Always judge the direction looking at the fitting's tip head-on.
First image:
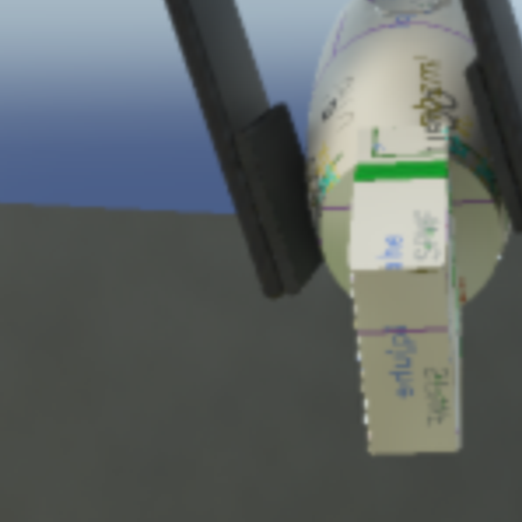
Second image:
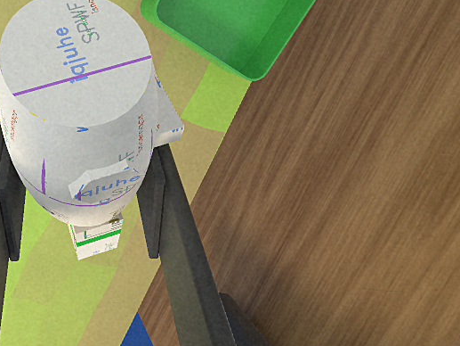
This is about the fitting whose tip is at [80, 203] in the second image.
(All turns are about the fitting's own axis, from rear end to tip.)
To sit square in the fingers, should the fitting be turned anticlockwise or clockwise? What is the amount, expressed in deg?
Anticlockwise, 16°
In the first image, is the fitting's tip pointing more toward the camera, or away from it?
Toward
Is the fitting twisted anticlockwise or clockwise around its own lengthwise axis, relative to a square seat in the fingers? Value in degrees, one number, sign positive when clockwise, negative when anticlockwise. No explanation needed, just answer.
+16
